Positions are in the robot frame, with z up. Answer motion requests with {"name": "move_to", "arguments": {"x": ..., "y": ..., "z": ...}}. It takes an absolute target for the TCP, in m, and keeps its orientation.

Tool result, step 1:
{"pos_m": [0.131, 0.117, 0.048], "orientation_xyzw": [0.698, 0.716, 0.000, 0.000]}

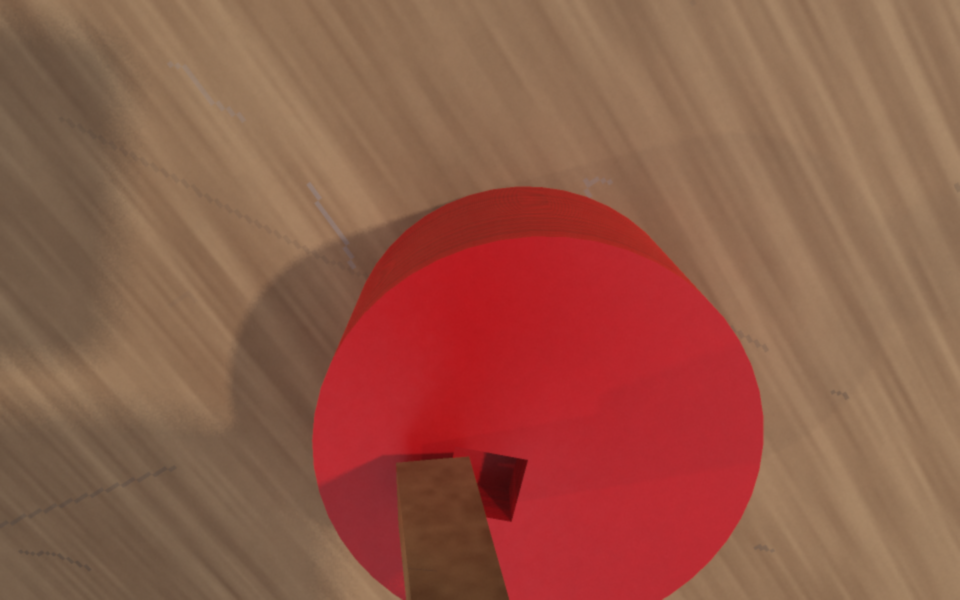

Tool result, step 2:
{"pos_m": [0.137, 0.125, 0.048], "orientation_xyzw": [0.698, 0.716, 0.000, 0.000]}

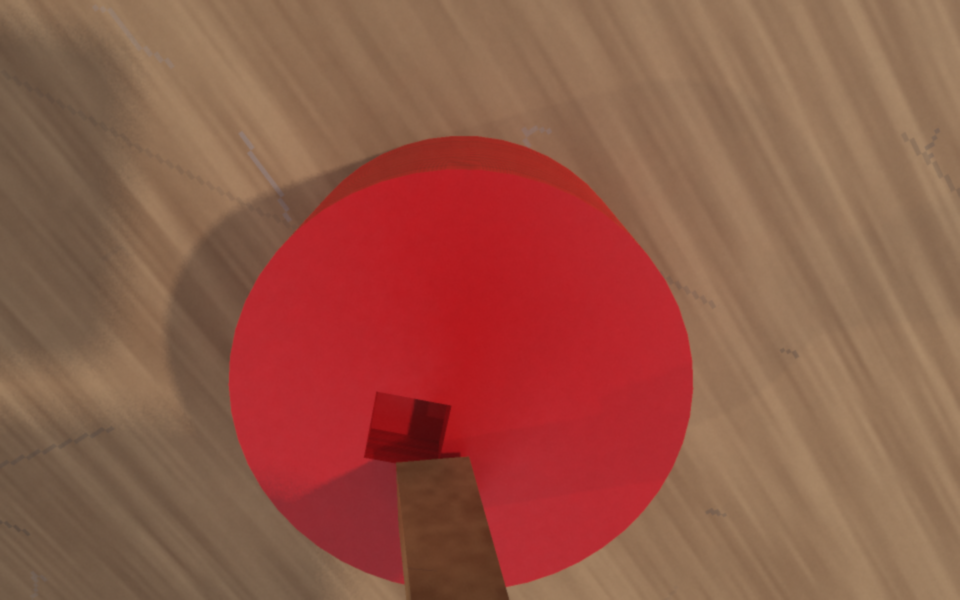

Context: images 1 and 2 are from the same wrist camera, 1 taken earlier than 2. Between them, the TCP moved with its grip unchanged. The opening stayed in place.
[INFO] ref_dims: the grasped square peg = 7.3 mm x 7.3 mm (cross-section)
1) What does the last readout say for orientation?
[0.698, 0.716, 0.000, 0.000]
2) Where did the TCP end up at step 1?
[0.131, 0.117, 0.048]
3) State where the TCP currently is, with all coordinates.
[0.137, 0.125, 0.048]
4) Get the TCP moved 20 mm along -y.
{"name": "move_to", "arguments": {"x": 0.137, "y": 0.105, "z": 0.048}}
